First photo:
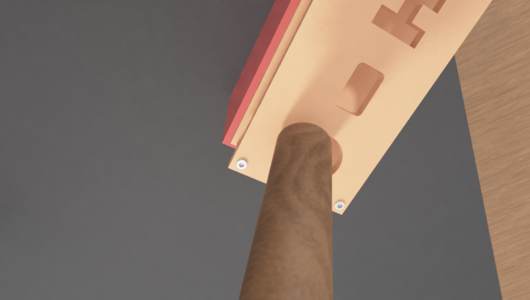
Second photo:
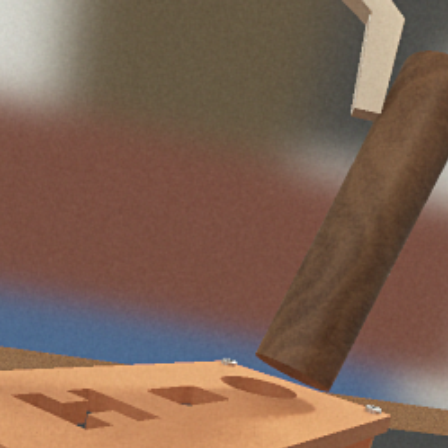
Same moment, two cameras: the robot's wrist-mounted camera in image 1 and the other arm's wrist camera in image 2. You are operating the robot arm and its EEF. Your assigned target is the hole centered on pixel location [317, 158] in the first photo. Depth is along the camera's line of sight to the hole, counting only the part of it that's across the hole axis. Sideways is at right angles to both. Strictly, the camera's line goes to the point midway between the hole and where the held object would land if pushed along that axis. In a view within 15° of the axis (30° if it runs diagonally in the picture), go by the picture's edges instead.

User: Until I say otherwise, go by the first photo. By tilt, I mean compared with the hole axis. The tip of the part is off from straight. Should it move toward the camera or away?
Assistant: away
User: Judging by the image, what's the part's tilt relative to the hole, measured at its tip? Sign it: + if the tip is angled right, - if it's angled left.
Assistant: 19°
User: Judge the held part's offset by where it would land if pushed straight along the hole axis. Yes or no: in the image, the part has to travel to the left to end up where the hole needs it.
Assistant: No
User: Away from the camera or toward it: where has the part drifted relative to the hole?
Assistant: Toward it
